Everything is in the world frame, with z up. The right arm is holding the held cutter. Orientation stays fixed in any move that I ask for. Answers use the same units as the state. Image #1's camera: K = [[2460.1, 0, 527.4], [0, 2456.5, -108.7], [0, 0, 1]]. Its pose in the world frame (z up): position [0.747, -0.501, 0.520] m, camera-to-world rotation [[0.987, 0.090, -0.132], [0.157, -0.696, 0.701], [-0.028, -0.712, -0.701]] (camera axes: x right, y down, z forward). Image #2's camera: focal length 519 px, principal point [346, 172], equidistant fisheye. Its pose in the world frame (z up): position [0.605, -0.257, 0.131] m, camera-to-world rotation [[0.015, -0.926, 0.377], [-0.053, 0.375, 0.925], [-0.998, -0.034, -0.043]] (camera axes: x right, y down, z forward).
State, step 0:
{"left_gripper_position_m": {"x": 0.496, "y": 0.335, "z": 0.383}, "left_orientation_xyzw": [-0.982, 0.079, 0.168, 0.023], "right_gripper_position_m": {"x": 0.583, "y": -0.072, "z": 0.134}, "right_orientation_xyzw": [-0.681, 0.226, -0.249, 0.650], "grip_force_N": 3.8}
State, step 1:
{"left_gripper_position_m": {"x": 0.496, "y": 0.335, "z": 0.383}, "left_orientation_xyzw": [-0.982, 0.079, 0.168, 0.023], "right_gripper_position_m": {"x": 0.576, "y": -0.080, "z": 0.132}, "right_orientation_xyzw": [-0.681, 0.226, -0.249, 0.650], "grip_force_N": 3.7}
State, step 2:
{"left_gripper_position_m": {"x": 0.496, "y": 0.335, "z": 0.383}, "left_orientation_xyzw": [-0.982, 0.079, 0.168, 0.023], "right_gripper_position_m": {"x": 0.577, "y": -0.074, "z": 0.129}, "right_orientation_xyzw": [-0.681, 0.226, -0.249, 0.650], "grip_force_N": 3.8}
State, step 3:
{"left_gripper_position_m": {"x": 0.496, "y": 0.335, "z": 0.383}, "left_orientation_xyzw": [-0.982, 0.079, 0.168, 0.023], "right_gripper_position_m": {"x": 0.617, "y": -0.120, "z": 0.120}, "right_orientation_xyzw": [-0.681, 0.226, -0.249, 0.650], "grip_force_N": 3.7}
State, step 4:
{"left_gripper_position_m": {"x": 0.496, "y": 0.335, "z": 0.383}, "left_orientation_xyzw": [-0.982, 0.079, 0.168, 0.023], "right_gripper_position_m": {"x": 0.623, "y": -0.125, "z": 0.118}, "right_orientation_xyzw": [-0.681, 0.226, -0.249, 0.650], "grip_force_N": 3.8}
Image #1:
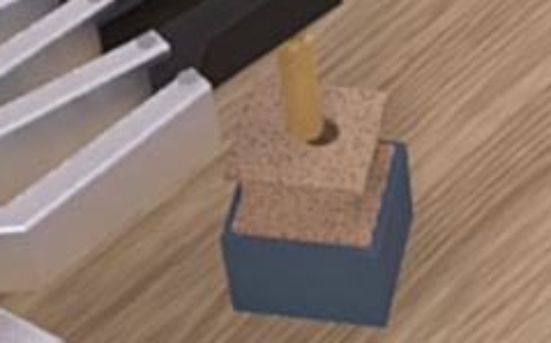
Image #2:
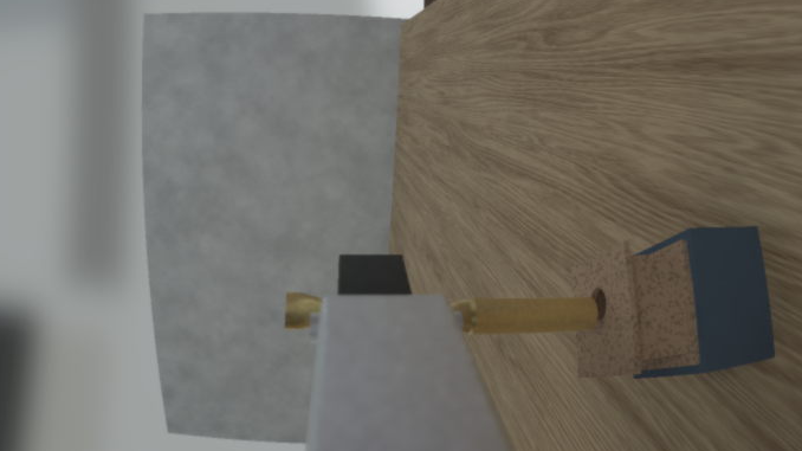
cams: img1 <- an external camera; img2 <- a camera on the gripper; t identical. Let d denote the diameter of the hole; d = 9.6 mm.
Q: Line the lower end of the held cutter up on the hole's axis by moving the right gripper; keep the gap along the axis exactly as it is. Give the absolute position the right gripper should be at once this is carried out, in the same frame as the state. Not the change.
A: {"x": 0.626, "y": -0.122, "z": 0.118}
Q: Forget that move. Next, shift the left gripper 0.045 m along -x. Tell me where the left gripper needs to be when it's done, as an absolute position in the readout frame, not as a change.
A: {"x": 0.451, "y": 0.335, "z": 0.383}
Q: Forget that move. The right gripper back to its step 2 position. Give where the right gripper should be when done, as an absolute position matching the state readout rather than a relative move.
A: {"x": 0.577, "y": -0.074, "z": 0.129}
